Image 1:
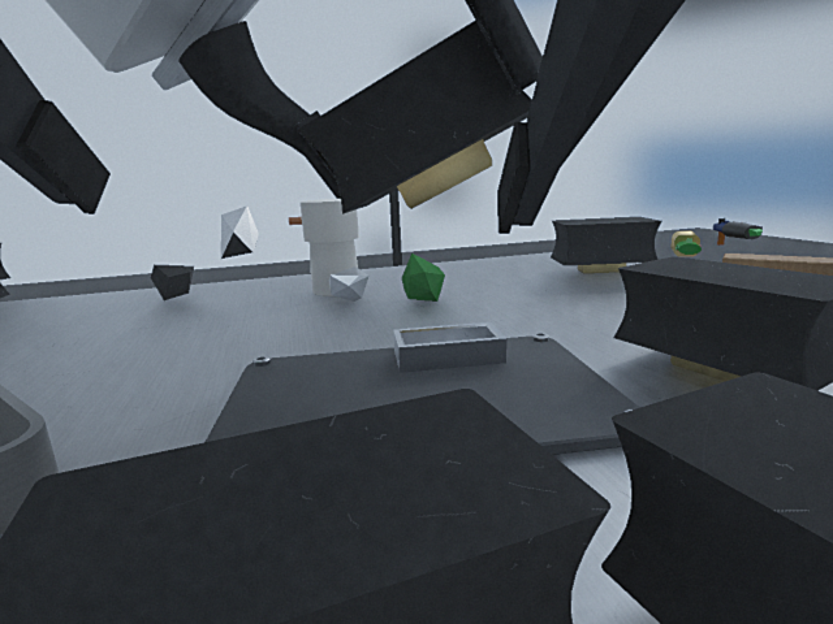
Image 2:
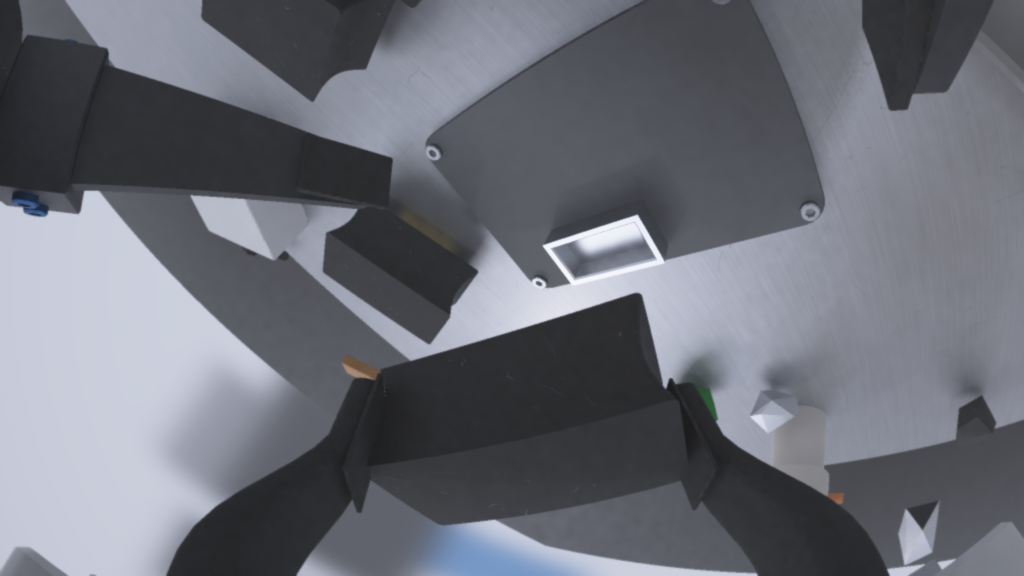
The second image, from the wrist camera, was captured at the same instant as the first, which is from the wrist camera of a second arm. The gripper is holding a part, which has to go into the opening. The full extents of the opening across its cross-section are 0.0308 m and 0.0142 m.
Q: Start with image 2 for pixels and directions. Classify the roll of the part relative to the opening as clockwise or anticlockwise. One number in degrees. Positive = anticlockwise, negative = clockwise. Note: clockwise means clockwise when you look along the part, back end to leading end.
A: -14.9
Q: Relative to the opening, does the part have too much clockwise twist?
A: Yes.
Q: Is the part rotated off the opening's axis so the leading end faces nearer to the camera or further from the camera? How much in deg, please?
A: further, 14.6 deg
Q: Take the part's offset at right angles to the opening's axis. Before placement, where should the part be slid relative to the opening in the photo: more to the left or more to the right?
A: It should be slid more to the right.
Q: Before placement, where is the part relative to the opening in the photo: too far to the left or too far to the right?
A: It's too far to the left.
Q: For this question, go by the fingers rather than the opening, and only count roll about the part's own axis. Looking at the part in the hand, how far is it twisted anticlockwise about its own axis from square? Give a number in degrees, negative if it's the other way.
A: +25.4
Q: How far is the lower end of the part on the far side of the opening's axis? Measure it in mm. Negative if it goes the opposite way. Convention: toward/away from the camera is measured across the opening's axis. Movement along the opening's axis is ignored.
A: -6.8
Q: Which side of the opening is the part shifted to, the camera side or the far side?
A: The camera side, 6.8 mm.
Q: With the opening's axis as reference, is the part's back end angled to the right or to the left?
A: right
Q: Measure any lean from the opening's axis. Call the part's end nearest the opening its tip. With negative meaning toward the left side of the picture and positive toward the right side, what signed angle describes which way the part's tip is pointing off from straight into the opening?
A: -21.0°
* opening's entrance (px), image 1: (447, 333)
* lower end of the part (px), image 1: (452, 187)
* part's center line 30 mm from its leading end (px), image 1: (404, 90)
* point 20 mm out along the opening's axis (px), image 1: (446, 276)
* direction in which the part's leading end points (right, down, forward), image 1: [0.46, 0.87, 0.19]
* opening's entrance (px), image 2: (602, 253)
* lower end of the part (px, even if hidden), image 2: (525, 356)
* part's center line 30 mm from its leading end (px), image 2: (530, 473)
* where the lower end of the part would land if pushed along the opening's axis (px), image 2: (583, 228)
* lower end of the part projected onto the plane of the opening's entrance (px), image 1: (455, 343)
